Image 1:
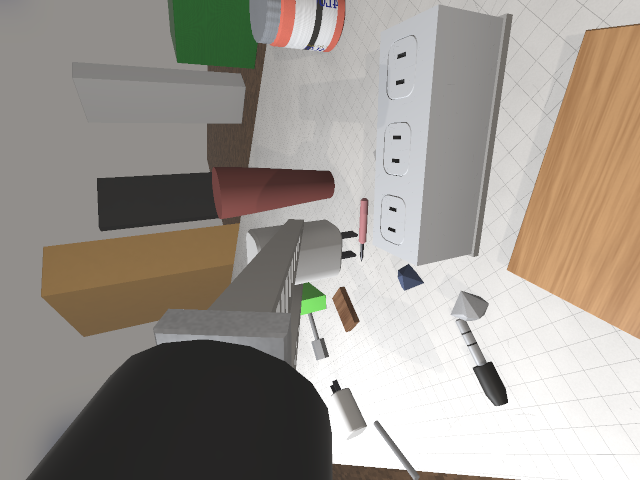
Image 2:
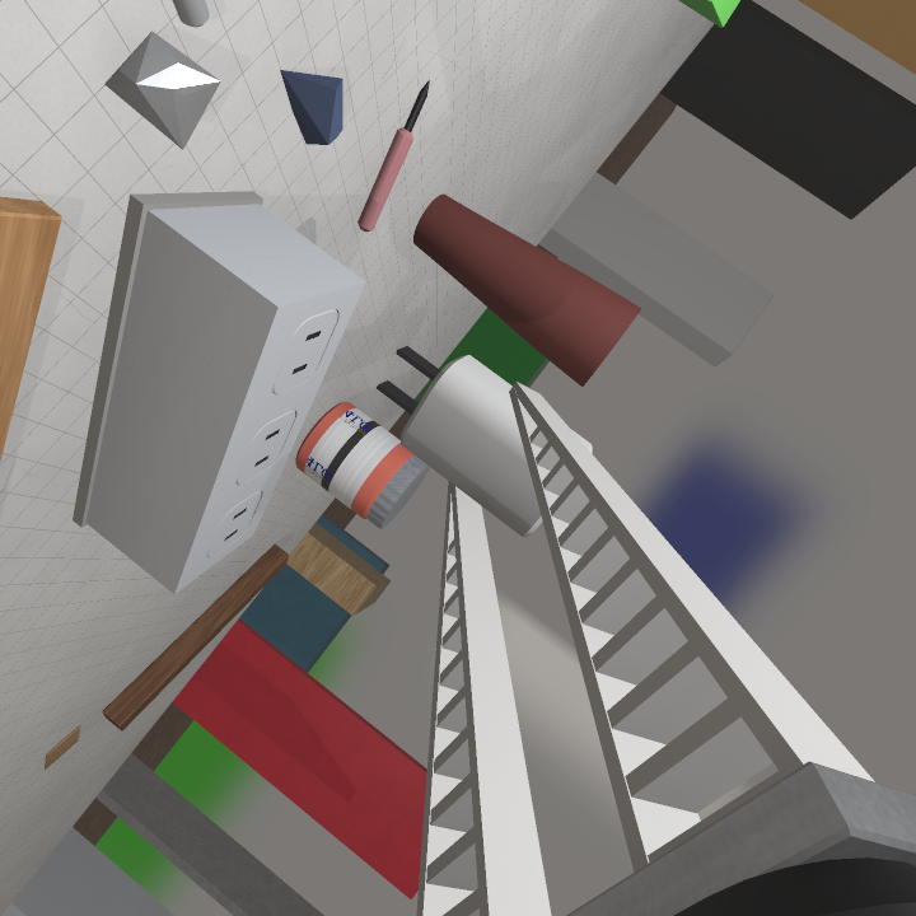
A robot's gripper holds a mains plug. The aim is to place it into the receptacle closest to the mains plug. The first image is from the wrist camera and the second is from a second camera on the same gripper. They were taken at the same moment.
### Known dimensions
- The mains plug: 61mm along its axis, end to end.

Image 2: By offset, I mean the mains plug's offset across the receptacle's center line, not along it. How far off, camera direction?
4 mm too close to the camera.
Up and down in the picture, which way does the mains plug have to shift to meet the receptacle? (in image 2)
Down
